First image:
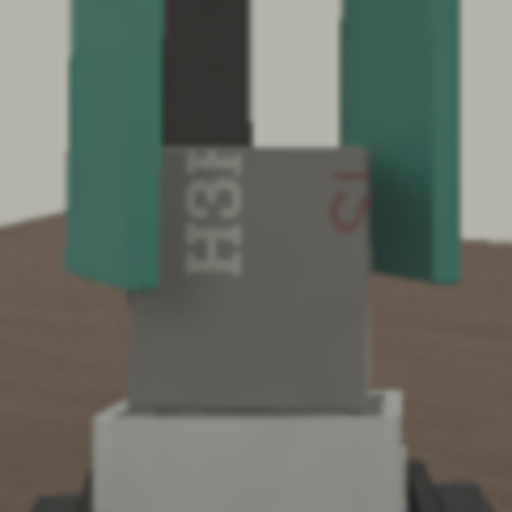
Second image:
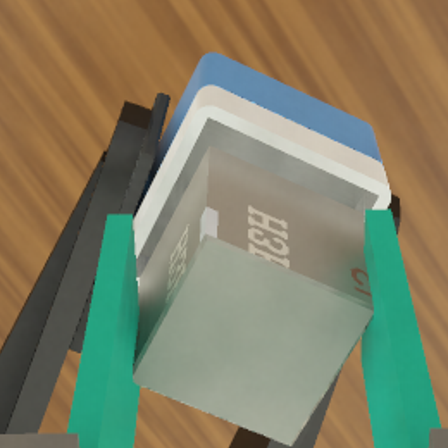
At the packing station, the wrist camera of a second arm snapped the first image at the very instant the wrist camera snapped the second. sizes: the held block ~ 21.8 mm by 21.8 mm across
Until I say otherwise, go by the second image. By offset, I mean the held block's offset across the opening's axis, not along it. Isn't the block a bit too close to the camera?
No
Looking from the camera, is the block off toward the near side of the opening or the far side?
Far side
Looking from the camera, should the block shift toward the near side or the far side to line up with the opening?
Near side
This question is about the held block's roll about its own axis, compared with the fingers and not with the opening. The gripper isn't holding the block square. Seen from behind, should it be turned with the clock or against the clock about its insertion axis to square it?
It should be turned against the clock.
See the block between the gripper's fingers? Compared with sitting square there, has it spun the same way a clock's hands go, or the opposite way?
It has spun the same way as a clock's hands, by 27°.
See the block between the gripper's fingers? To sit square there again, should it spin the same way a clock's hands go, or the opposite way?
It should spin the opposite way to a clock's hands, by 27°.
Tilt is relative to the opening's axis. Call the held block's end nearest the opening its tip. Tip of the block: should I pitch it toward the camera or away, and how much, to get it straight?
Away, 4°
